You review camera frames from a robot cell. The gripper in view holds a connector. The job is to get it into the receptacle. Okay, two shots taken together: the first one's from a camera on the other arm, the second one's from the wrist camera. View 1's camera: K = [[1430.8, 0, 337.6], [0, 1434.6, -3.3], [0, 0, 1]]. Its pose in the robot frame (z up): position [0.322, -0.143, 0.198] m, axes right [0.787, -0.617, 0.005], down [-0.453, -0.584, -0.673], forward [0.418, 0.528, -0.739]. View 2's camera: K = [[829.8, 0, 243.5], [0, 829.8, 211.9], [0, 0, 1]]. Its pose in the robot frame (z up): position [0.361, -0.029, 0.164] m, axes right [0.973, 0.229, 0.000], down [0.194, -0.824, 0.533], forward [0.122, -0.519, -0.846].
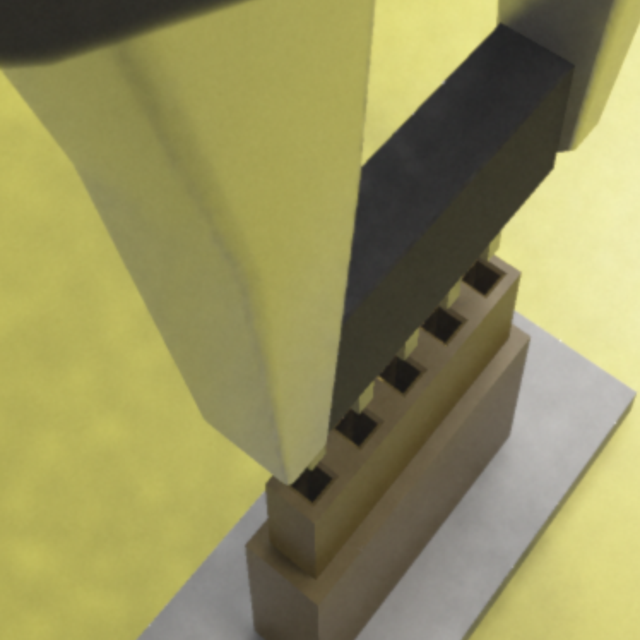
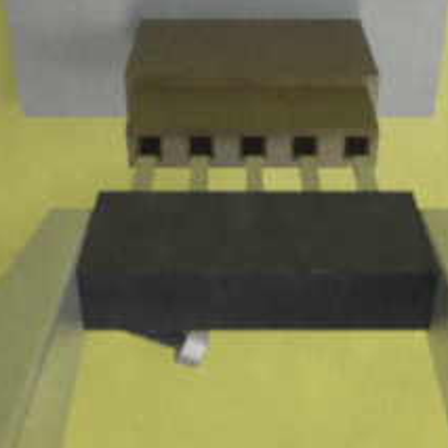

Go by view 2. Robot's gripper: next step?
It's lined up and straight, so slide it straight in.
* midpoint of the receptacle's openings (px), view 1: [400, 372]
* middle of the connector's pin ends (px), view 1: [401, 346]
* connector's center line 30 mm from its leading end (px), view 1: [414, 190]
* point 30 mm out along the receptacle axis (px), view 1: [411, 223]
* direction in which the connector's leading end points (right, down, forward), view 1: [-0.01, 0.67, 0.74]
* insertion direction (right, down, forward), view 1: [-0.01, 0.67, 0.74]
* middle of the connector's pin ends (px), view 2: [254, 163]
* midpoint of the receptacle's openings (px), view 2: [252, 148]
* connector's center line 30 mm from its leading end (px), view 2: [256, 286]
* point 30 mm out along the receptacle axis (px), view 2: [254, 261]
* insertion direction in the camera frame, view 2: [0.00, -0.53, 0.85]
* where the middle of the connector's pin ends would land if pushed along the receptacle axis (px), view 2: [253, 147]
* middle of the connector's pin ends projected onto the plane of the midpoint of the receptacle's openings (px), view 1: [400, 369]
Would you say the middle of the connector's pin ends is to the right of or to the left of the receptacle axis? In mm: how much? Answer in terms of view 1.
0.0 mm
